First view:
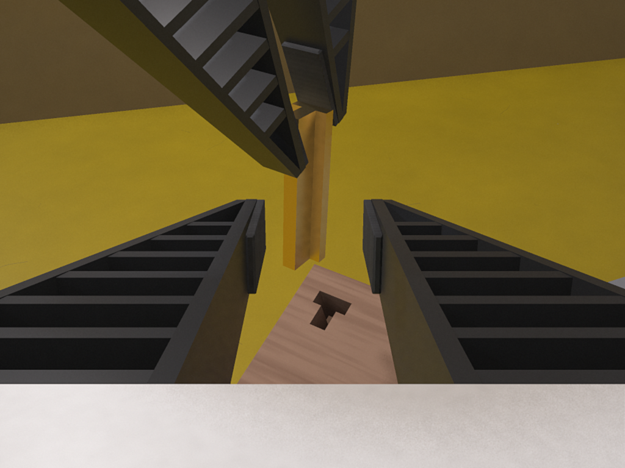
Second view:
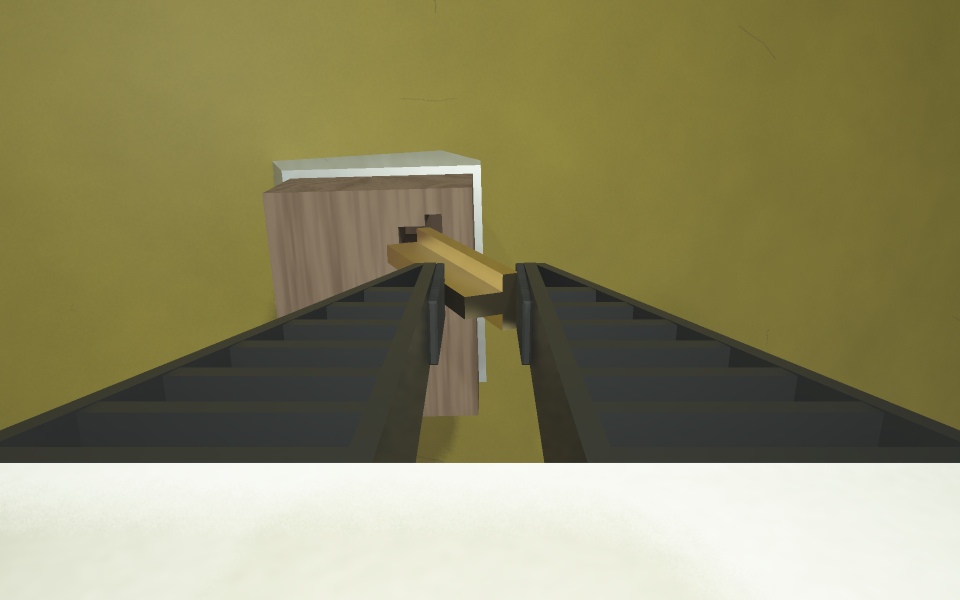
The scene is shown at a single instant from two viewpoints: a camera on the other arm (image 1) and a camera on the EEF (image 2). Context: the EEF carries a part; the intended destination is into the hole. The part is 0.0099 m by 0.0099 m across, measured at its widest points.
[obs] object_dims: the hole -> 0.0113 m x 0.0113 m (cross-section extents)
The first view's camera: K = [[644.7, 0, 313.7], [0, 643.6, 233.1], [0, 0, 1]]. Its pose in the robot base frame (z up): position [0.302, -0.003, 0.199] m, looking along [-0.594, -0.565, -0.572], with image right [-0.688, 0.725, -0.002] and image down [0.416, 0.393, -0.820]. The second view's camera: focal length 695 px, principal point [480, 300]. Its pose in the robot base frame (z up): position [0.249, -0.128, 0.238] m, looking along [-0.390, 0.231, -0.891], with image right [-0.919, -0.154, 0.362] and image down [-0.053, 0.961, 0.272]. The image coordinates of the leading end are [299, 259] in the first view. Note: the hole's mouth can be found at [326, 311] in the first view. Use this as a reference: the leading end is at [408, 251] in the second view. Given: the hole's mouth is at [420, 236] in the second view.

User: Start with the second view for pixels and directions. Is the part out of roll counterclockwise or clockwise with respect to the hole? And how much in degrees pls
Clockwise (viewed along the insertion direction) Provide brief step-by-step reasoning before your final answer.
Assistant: Across its leading end, its midline runs from [408, 229] to [409, 273]
Matched to the hole, that would run from [407, 229] to [410, 273]
So it's rolled about 2° clockwise
Final answer: Clockwise, 2 degrees

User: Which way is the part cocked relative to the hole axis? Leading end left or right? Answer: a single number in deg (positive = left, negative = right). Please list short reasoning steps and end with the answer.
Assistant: Leading end at [408, 251]
30 mm back along its center line: [463, 286]
If it were straight, that would be at [392, 291]
The difference has a component of 69.9 px right
At about 5.57 px/mm, that's 69.9 / 5.57 = 12.5 mm
Its back end leans asin(12.5 / 30) = 25° that way, so its leading end points left
Final answer: 25

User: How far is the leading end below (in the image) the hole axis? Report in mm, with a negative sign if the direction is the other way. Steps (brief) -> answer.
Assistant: Leading end at [408, 251], hole at [420, 236]
Gap along the axis ≈ 27.0 mm
Pushed straight in, it lands at [419, 226]
Its miss has a component of 9.9 px up in the image
Scale that way ≈ 3.84 px/mm
Offset = 9.9 / 3.84 = 2.6 mm
Final answer: -2.6
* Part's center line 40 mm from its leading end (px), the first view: [303, 119]
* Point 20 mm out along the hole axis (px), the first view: [313, 276]
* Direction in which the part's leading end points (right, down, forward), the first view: [-0.04, 0.85, 0.53]
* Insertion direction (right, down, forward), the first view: [0.20, 0.59, 0.78]
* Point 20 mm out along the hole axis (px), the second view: [413, 255]
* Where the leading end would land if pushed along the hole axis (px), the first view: [318, 309]

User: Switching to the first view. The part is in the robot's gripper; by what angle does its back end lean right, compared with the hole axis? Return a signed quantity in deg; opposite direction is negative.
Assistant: 18

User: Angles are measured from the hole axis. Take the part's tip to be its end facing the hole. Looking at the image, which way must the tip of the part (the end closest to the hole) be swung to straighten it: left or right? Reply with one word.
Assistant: right

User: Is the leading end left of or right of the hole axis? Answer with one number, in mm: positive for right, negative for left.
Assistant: -1.9

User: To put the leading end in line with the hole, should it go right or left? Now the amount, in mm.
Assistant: Right, 1.9 mm
